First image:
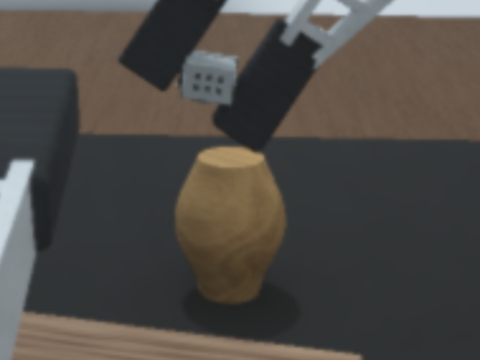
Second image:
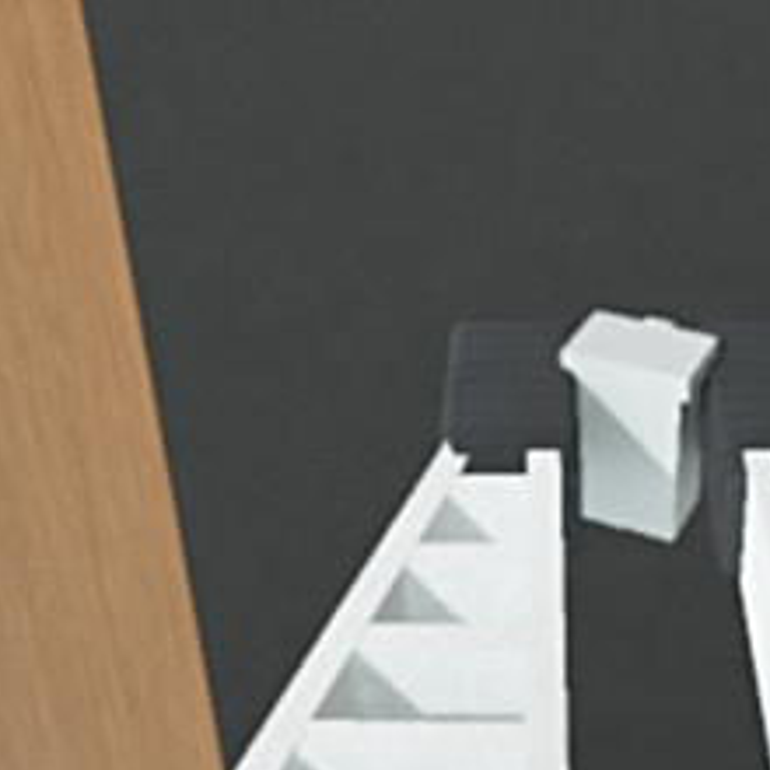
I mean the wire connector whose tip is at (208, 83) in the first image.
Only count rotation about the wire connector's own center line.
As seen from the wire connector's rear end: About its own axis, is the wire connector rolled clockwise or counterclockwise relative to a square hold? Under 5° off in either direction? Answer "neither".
Clockwise
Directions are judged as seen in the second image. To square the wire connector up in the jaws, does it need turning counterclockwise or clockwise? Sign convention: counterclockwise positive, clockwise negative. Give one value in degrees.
24
